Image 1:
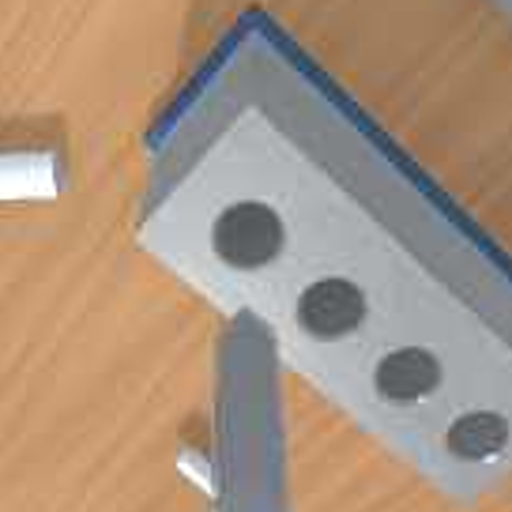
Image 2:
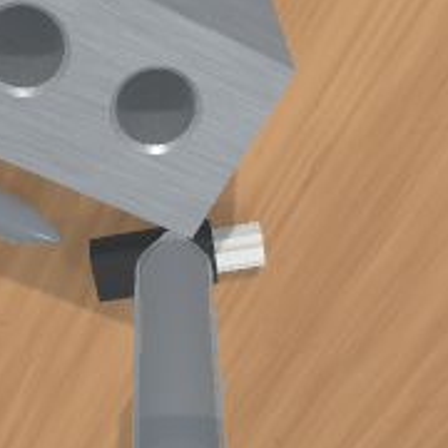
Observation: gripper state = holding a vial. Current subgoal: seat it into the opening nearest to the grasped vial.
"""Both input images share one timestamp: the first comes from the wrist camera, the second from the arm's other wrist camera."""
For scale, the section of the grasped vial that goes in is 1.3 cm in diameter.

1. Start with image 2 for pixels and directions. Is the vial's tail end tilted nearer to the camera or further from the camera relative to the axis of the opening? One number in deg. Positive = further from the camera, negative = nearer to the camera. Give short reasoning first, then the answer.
Tip at x=172, y=237
50 mm back along its center line: x=177, y=417
If it were straight, that would be at x=194, y=426
The difference has a component of 10.3 px nearer to the camera
At about 5.16 px/mm, that's 10.3 / 5.16 = 2.0 mm
Its tail end leans asin(2.0 / 50) = 2° that way, so its tip points further from the camera
So: -2
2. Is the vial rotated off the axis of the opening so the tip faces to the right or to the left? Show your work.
Tip at x=172, y=237
50 mm back along its center line: x=177, y=417
If it were straight, that would be at x=194, y=426
The difference has a component of 15.0 px to the left
At about 6.99 px/mm, that's 15.0 / 6.99 = 2.1 mm
Its tail end leans asin(2.1 / 50) = 2° that way, so its tip points to the right
So: Right
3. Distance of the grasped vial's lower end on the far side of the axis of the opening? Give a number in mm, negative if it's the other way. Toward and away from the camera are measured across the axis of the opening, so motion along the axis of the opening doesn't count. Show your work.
Image 2: tip at x=172, y=237, opening at x=155, y=111
Image 1: tip at x=244, y=314, opening at x=248, y=237
Let g be the gap along the axis, d the offset away from image 2's camera, and s the offset to the right in image 2
s ≈ 0.5 mm
In image 2 it looks 21.7 mm out along the axis: 0.44 g + 0.9 d = 21.7
In image 1 it looks 15.4 mm out along the axis: 0.4 g - 0.91 d - 0.11 s = 15.4
Solving: g = 44.3 mm, d = 2.5 mm
So: 2.5
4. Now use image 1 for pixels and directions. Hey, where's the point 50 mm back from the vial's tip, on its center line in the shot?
x=249, y=467
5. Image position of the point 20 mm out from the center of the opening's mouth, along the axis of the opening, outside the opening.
x=247, y=273
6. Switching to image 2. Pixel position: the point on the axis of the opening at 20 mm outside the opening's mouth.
x=161, y=158
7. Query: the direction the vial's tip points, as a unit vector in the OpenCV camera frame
[0.04, -0.67, 0.75]
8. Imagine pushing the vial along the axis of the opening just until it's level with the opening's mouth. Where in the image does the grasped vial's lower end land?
x=159, y=121
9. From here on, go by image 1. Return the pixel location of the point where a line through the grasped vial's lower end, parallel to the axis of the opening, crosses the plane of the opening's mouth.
x=248, y=228
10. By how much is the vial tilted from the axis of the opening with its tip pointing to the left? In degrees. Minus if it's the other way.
2
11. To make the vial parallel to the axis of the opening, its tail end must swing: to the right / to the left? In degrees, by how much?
Left, 2°
